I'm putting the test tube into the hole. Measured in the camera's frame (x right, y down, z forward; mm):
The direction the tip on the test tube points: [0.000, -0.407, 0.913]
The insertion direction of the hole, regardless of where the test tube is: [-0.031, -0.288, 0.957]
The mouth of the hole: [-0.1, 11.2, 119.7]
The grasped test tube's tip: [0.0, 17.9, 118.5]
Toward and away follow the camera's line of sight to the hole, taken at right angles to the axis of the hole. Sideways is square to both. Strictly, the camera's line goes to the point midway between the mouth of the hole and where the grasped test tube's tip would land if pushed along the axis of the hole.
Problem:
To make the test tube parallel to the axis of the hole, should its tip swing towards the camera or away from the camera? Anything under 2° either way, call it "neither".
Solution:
Away
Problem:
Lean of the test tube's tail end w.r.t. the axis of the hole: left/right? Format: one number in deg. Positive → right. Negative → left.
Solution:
-2
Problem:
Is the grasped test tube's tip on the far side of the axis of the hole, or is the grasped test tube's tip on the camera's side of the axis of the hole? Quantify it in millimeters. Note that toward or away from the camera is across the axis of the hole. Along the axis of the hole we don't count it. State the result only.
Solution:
Far side, 6.1 mm
